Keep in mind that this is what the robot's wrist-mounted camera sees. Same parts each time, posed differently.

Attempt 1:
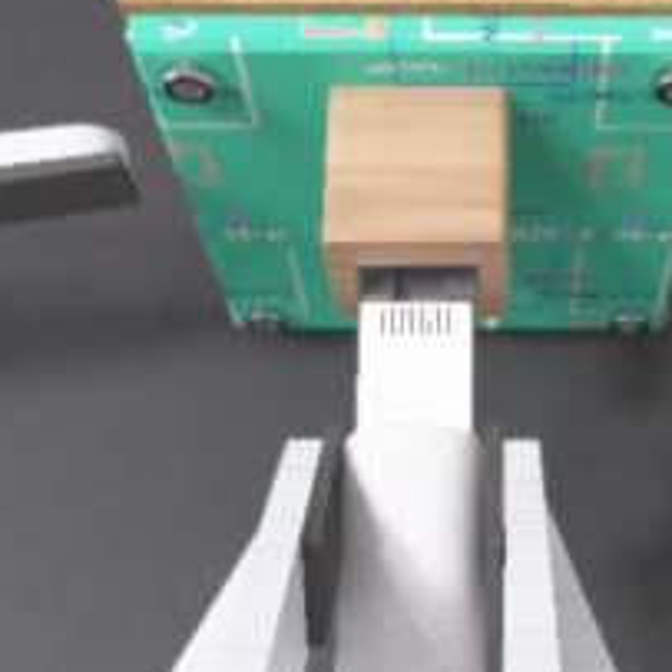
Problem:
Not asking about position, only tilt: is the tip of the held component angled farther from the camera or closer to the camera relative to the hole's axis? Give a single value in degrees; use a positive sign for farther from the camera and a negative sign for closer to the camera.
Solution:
0
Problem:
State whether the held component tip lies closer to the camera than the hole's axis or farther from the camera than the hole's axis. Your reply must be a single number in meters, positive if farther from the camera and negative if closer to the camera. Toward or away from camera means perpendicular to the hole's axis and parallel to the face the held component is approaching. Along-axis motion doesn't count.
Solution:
0.0000
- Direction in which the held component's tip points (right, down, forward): [0.00, -0.94, 0.33]
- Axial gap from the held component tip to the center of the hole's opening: 0.0040 m

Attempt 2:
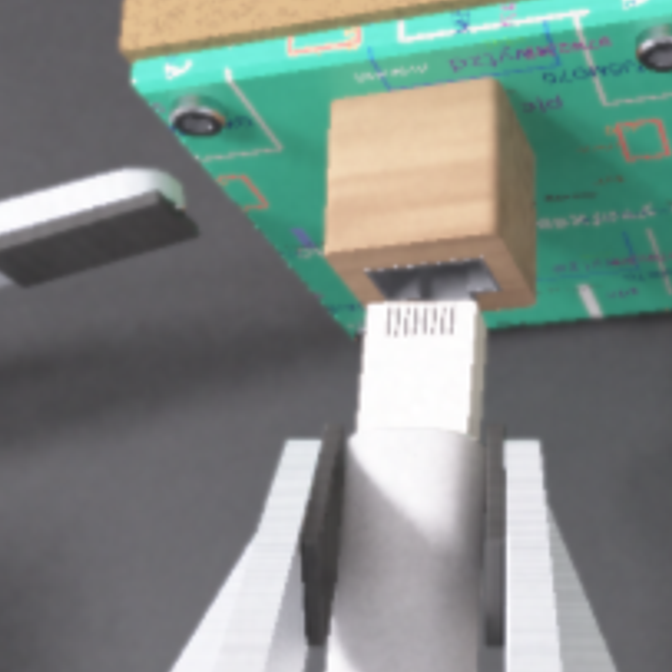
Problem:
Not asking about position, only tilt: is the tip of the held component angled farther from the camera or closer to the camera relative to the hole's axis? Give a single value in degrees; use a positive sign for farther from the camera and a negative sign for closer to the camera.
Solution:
-2
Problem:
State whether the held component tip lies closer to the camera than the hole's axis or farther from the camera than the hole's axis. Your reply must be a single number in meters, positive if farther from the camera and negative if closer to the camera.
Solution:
-0.0019
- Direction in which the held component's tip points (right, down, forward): [0.06, -0.95, 0.30]
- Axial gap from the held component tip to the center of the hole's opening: 0.0050 m

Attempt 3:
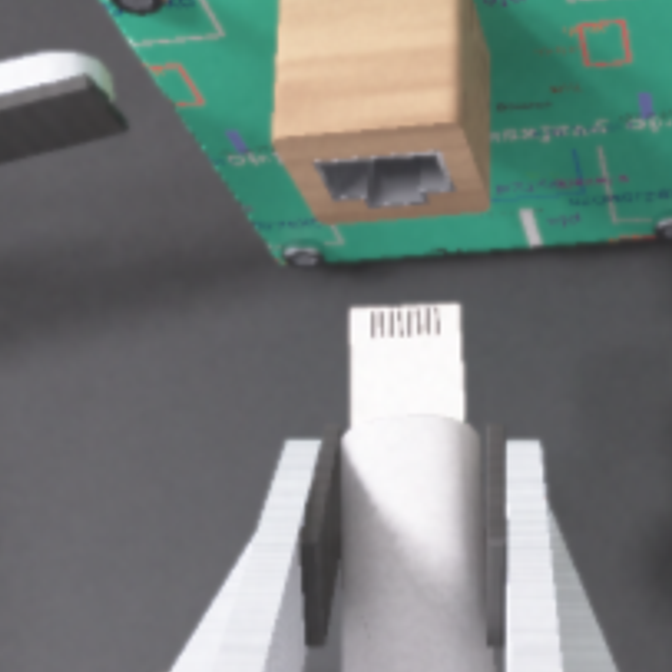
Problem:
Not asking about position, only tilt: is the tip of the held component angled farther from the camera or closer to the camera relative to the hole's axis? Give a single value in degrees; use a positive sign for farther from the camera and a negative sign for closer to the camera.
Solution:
8
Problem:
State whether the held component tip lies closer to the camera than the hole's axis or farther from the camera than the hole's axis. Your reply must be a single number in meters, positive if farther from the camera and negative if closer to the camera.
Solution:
0.0125
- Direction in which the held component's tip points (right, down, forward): [-0.06, -0.89, 0.45]
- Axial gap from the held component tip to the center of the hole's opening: 0.0110 m

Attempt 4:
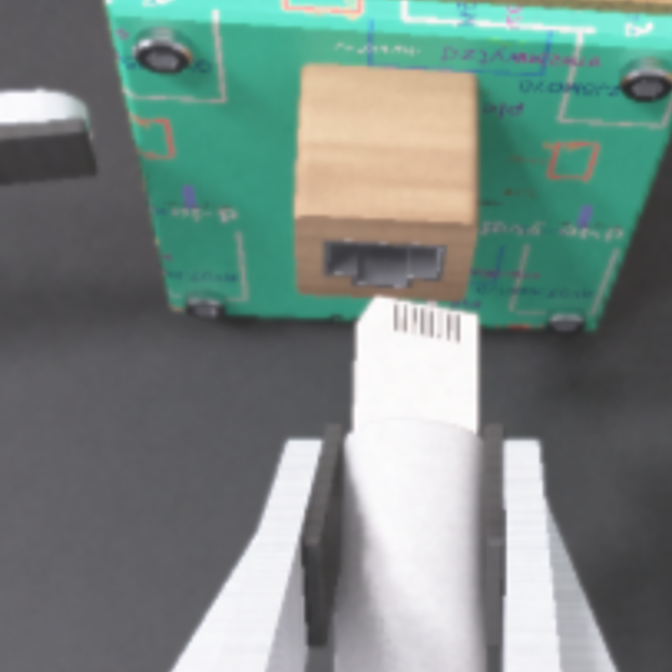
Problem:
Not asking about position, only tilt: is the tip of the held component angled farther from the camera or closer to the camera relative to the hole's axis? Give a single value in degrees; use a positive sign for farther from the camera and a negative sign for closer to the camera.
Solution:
3
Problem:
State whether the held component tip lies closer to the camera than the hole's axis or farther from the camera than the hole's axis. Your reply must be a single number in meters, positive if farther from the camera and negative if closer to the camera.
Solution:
0.0002
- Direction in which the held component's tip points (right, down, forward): [0.00, -0.91, 0.40]
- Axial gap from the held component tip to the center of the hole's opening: 0.0069 m

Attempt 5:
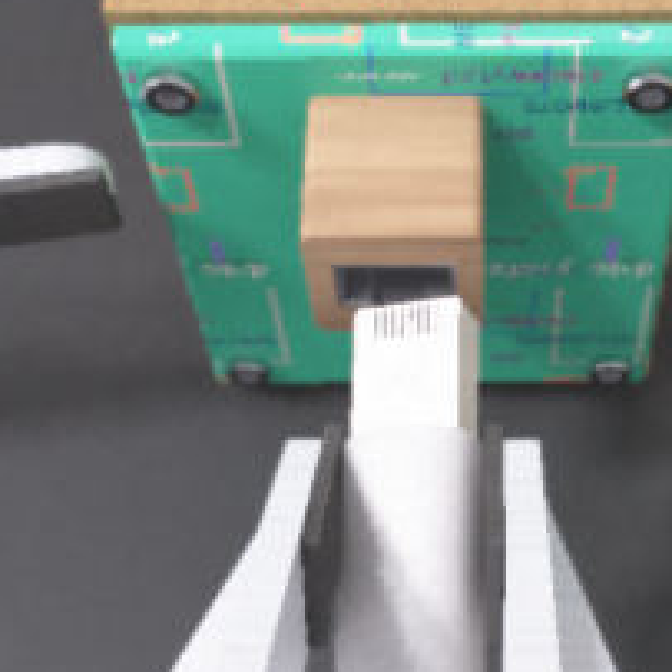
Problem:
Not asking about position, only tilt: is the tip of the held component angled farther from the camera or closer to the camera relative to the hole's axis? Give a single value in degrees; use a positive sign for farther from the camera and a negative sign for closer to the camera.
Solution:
-8
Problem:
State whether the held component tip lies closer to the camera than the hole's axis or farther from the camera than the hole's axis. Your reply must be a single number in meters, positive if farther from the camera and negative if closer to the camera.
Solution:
-0.0011
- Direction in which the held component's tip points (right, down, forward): [0.00, -0.94, 0.33]
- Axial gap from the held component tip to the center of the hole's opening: 0.0044 m

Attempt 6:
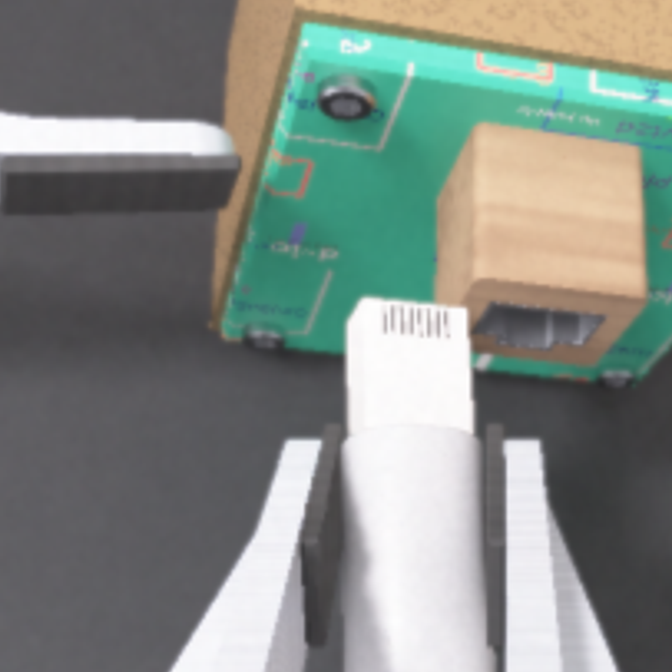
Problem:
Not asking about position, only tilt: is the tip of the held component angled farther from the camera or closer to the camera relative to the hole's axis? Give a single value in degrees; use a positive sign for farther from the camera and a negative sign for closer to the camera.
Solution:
-1
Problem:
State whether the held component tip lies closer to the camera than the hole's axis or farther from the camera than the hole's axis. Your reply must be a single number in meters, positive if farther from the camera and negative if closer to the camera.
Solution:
-0.0032
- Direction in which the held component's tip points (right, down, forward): [-0.05, -0.94, 0.33]
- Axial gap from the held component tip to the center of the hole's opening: 0.0005 m

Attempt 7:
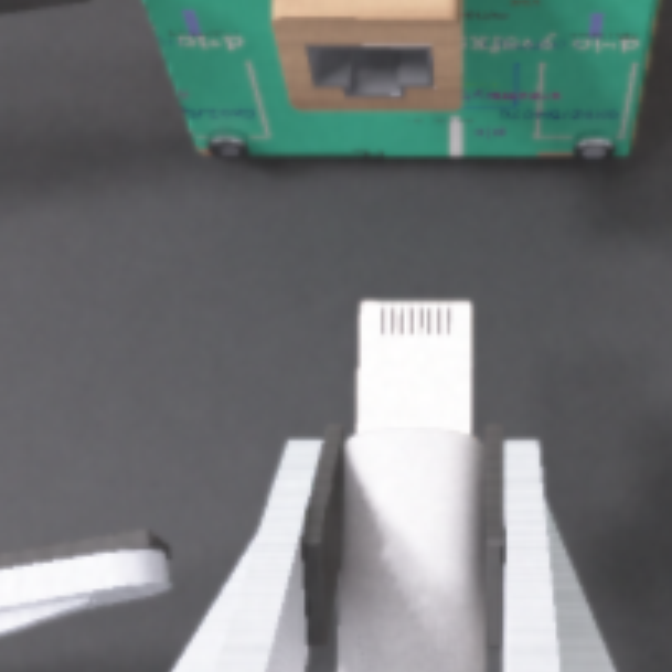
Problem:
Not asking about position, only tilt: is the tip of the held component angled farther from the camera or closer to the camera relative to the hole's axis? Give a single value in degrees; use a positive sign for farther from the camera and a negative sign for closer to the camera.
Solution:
0
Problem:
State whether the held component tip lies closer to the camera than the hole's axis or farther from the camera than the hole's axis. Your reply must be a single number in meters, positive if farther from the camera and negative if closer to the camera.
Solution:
0.0072
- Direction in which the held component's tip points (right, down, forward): [0.00, -0.96, 0.30]
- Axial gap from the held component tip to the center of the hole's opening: 0.0259 m

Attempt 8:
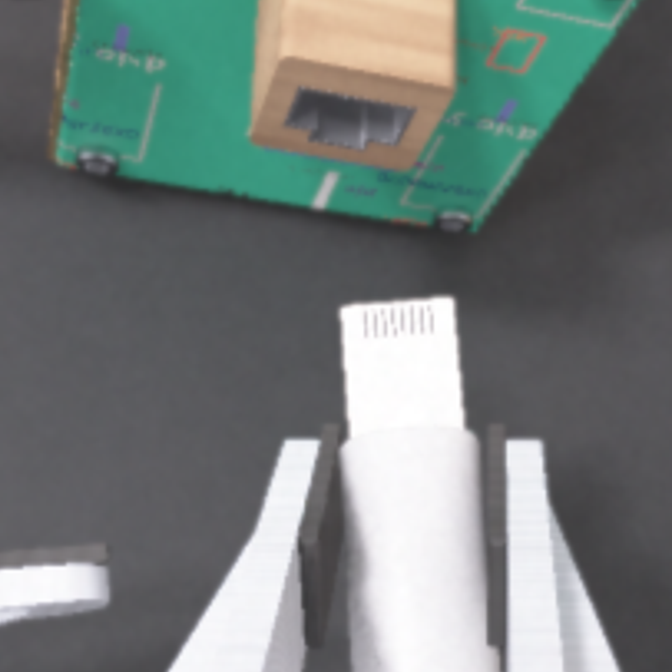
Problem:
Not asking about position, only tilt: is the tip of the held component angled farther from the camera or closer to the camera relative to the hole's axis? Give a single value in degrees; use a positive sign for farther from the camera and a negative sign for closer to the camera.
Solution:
-2
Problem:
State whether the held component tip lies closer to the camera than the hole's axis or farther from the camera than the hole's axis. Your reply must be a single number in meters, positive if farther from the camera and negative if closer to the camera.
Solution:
0.0016
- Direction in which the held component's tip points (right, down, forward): [-0.09, -0.95, 0.30]
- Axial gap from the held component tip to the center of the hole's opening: 0.0235 m
